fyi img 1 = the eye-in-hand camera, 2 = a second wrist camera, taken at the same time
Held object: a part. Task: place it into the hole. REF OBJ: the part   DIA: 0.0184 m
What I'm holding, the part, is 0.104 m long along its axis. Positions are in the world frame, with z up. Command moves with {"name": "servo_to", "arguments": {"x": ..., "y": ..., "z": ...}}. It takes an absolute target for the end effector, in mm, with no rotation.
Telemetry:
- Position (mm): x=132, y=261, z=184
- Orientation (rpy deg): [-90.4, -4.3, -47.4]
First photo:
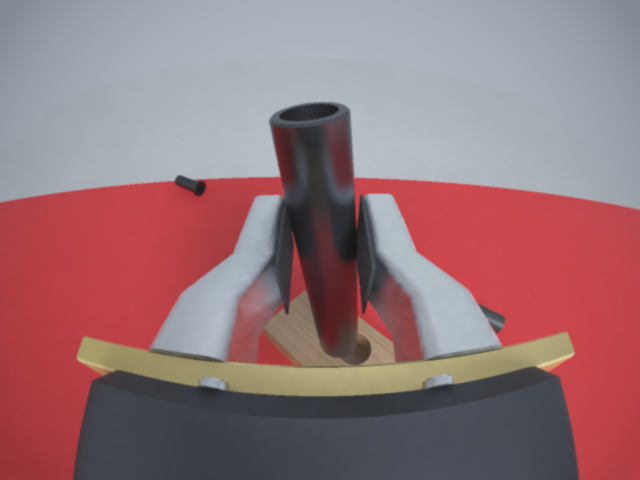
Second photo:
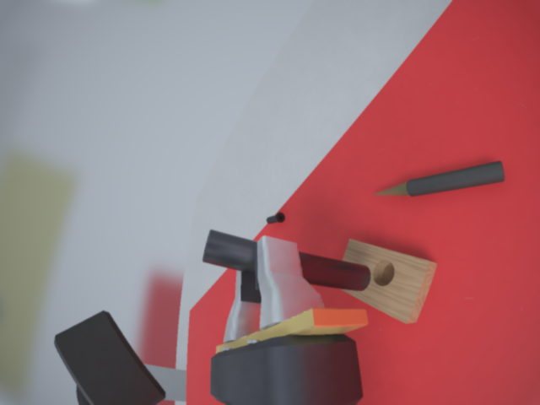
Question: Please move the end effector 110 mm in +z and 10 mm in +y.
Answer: {"name": "servo_to", "arguments": {"x": 132, "y": 271, "z": 294}}

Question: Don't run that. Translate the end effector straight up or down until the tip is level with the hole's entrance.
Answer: {"name": "servo_to", "arguments": {"x": 132, "y": 261, "z": 170}}
